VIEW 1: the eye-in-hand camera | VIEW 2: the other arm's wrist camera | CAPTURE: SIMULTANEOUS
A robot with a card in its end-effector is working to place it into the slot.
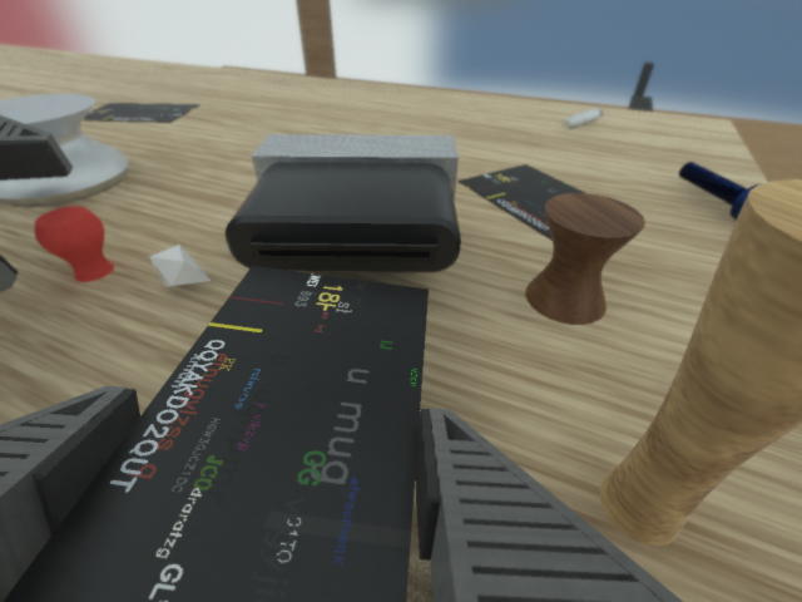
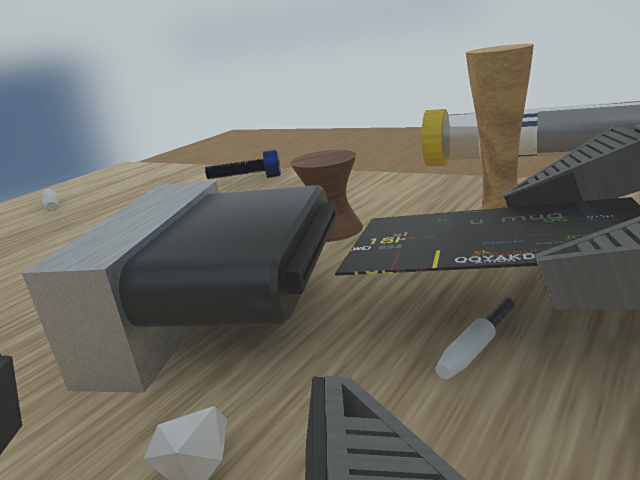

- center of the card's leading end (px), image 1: (340, 278)
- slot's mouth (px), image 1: (344, 253)
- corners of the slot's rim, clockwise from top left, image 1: (259, 250), (429, 251), (428, 257), (260, 255)
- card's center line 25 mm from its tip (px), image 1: (318, 332)
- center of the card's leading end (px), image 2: (355, 243)
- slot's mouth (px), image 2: (321, 240)
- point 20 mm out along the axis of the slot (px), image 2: (381, 237)
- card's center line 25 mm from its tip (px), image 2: (433, 237)
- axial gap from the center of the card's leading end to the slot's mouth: 11.4 mm
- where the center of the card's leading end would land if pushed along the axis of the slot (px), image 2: (321, 244)
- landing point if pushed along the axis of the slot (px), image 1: (344, 257)
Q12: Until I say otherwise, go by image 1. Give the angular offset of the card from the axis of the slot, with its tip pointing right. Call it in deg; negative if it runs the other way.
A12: 5
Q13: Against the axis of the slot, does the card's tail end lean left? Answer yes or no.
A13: yes
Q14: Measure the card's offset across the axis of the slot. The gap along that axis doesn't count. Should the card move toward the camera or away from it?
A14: toward
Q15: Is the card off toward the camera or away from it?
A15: away
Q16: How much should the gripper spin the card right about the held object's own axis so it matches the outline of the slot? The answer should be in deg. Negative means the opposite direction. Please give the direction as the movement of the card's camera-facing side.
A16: -5
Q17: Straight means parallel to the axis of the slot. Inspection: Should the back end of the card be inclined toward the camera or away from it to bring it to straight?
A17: The back end should be inclined 2° away from the camera.
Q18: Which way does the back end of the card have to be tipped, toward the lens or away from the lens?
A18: Away from the lens
